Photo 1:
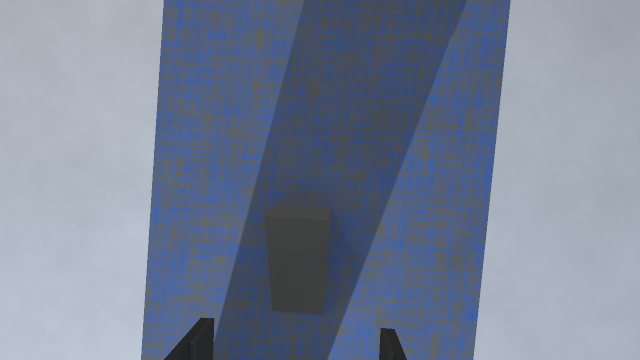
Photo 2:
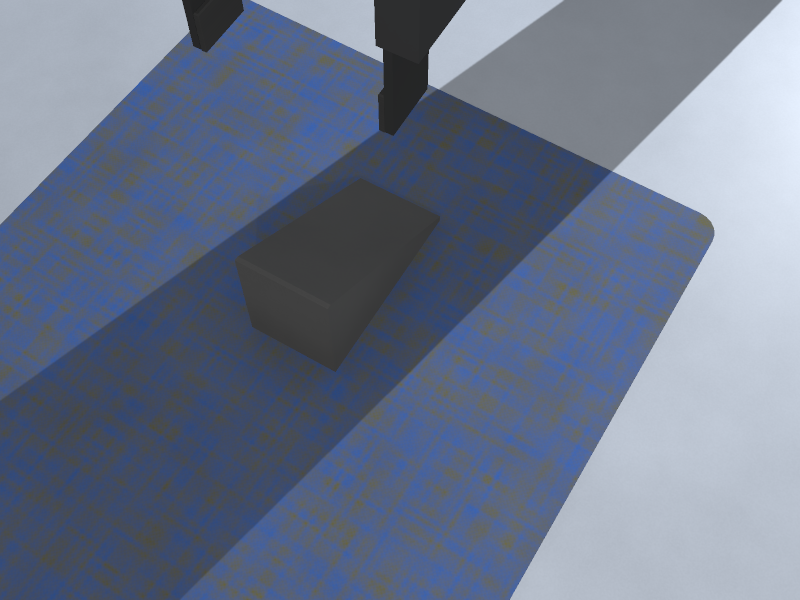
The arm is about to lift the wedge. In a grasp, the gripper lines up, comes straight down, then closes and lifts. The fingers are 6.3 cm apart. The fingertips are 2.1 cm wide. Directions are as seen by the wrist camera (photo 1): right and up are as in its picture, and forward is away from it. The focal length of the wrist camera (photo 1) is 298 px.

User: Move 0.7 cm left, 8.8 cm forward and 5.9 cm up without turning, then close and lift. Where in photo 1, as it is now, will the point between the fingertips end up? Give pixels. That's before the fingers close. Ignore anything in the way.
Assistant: [296, 187]

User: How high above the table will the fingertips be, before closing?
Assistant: 2.5 cm

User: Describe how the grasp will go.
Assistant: The fingers miss it, and close on air.

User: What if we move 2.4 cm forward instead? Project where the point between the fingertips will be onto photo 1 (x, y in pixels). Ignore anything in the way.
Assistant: [299, 320]

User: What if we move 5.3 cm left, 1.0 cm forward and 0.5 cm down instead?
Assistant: [169, 348]

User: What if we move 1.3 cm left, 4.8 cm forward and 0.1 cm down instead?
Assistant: [279, 301]
